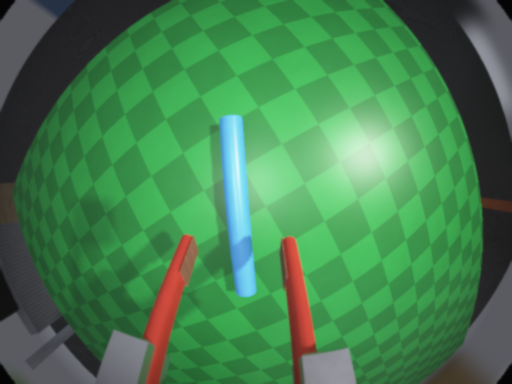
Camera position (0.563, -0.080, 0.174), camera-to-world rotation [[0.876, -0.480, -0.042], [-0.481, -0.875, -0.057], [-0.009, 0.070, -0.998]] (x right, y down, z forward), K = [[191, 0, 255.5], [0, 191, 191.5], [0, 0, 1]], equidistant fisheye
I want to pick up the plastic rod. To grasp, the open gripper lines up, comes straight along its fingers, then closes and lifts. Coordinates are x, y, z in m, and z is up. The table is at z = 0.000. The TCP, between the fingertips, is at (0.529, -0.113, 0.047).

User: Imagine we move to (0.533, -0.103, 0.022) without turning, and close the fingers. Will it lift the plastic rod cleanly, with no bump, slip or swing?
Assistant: No.

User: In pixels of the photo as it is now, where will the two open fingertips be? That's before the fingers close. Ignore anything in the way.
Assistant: (203, 221) and (275, 222)

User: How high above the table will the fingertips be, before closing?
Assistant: 0.022 m

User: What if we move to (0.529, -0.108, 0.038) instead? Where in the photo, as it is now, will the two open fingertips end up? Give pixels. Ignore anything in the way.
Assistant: (196, 233) and (275, 235)

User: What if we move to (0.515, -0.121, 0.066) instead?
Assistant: (178, 270) and (269, 275)

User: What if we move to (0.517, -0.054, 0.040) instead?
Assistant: (152, 179) and (226, 178)

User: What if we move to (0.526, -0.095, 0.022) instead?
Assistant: (192, 216) and (263, 218)

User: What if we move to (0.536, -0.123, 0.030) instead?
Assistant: (216, 242) and (291, 243)

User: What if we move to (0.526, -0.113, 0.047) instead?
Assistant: (193, 244) and (276, 247)
